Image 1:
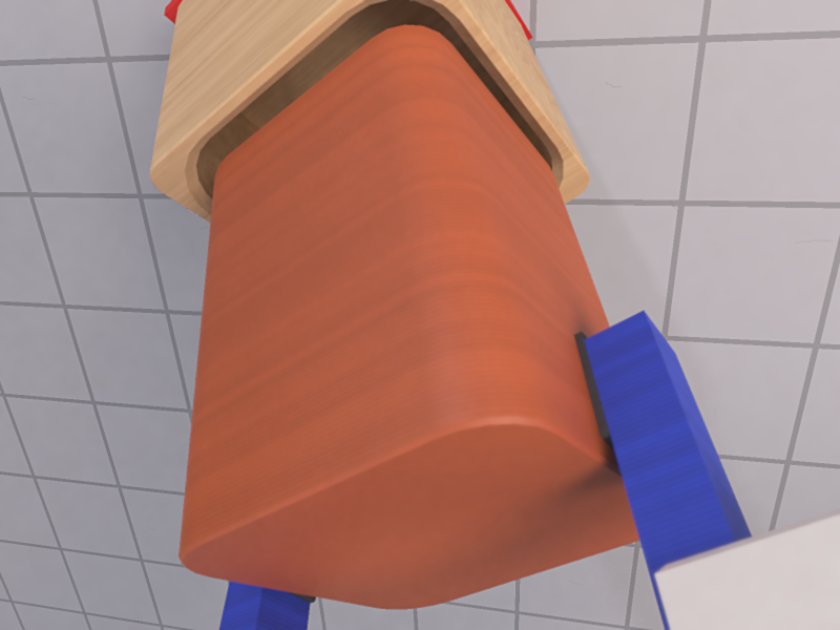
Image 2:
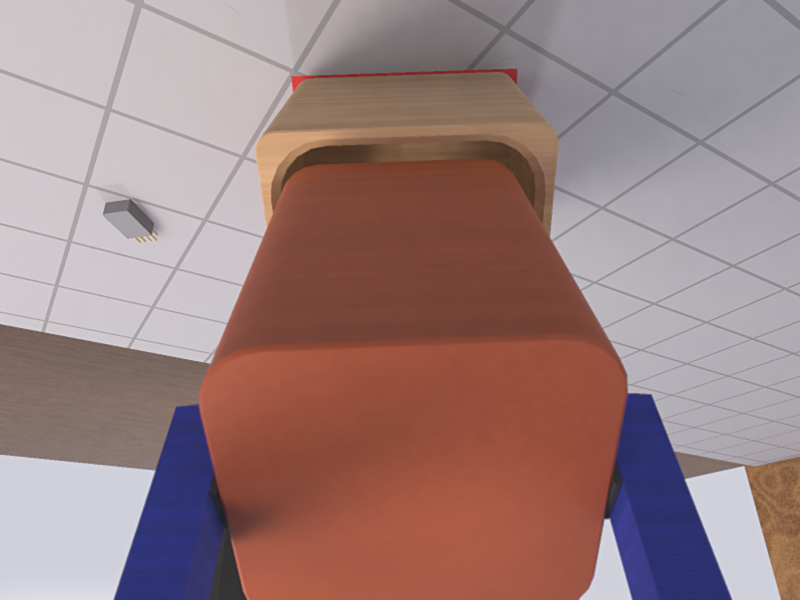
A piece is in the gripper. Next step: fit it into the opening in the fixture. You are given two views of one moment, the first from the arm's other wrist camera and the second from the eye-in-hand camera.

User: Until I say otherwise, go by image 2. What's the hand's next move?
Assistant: It's lined up and straight, so push it straight in.

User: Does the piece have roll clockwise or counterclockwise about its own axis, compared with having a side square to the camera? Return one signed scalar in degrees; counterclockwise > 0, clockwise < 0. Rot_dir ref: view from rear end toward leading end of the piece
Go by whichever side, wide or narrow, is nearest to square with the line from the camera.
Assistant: -1
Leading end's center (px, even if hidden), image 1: (391, 185)
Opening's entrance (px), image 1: (383, 182)
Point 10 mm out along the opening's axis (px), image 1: (389, 214)
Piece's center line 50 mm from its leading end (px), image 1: (421, 393)
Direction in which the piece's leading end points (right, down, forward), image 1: [-0.12, -0.79, 0.60]
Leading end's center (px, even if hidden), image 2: (402, 270)
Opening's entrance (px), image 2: (409, 265)
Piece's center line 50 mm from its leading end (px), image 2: (410, 398)
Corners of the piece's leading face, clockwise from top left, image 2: (278, 167), (519, 158), (507, 357), (304, 365)
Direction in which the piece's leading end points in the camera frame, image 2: [-0.02, -0.49, 0.87]
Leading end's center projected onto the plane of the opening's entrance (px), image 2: (402, 266)
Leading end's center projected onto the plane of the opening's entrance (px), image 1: (390, 177)
